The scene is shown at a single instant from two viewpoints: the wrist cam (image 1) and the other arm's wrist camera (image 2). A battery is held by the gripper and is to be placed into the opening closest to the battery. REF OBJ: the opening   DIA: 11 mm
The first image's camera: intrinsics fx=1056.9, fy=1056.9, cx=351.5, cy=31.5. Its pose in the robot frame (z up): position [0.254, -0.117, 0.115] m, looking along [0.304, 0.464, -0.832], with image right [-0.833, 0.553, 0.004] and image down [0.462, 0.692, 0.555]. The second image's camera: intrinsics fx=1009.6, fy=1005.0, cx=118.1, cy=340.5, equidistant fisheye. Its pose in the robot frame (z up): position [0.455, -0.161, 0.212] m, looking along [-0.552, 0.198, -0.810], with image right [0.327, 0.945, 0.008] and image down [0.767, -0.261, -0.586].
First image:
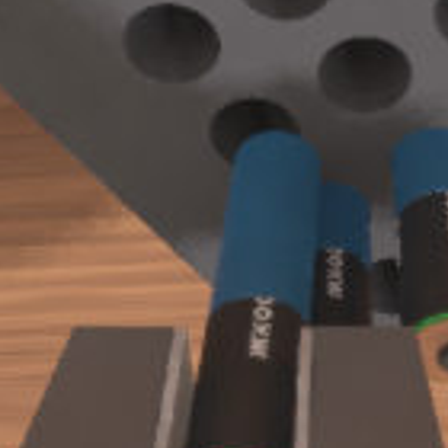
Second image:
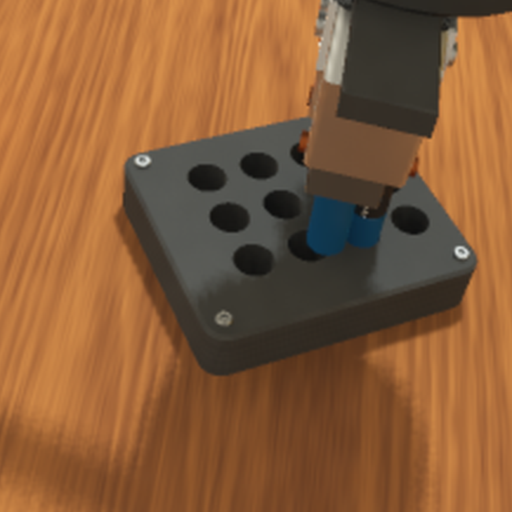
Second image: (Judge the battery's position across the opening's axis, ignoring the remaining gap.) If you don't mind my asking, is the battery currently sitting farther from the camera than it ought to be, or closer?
farther
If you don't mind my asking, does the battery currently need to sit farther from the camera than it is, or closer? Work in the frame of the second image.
closer
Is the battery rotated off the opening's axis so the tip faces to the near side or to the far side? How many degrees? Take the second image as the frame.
2° to the far side
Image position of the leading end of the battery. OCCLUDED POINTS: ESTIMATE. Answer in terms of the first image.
(278, 162)
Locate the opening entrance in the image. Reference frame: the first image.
(254, 134)
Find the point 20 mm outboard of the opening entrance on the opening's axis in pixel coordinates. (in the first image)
(240, 256)
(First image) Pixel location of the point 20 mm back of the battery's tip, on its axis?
(262, 286)
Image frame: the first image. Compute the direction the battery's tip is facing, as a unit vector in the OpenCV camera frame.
[0.02, -0.56, 0.83]
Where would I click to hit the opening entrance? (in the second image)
(308, 245)
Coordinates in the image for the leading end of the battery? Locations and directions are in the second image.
(325, 241)
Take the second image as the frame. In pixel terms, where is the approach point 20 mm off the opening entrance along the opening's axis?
(320, 192)
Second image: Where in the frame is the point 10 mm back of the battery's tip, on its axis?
(331, 216)
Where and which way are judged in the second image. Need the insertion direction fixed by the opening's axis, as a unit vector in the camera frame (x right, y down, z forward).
[-0.01, 0.59, 0.81]
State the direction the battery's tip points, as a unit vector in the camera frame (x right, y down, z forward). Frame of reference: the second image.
[0.00, 0.56, 0.83]
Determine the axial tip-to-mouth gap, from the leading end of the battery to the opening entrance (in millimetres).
0
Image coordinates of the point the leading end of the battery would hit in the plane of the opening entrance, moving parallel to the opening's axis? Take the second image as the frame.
(325, 241)
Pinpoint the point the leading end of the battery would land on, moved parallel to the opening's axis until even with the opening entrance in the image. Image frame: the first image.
(278, 161)
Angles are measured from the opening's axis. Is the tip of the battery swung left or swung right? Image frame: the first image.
It's swung right.
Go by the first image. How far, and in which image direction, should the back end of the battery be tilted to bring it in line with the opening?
2° to the right
